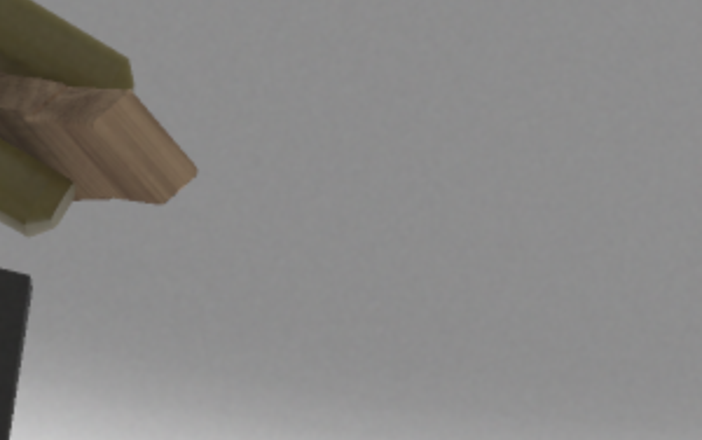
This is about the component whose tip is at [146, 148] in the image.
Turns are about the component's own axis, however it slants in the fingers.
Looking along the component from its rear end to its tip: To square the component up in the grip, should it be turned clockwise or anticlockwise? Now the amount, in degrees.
16 deg clockwise
